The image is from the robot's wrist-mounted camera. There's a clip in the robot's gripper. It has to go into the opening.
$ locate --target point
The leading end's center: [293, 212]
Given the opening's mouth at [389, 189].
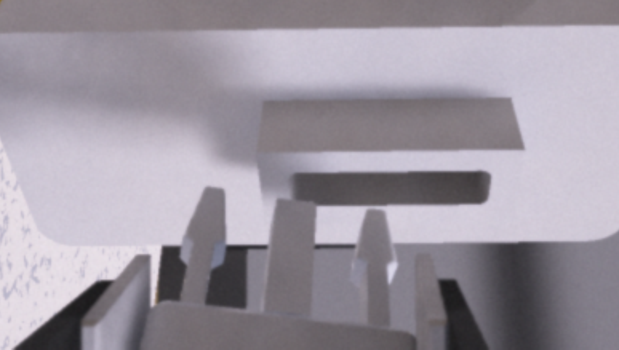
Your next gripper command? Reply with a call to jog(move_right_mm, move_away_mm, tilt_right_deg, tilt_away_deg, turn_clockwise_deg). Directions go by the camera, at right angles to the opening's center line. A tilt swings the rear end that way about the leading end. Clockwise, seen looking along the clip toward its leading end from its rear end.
jog(15.4, 1.3, 0, -1, -12)
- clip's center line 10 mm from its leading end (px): [288, 270]
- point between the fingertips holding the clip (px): [283, 335]
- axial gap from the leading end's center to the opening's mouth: 5.7 mm
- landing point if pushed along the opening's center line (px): [295, 183]
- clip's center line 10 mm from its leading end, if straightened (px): [288, 270]
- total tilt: 1°
